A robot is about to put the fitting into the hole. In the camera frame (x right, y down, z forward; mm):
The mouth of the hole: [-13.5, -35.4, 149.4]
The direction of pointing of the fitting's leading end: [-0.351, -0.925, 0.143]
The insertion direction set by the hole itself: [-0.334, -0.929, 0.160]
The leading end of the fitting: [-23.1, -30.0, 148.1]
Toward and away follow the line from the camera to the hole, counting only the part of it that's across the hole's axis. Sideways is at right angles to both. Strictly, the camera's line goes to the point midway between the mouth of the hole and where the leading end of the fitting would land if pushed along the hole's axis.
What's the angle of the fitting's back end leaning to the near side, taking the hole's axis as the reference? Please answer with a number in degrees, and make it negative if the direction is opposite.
-1
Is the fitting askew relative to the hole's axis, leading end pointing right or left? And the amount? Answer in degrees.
left, 1°
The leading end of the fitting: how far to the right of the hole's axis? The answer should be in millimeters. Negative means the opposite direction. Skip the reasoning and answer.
-10.9
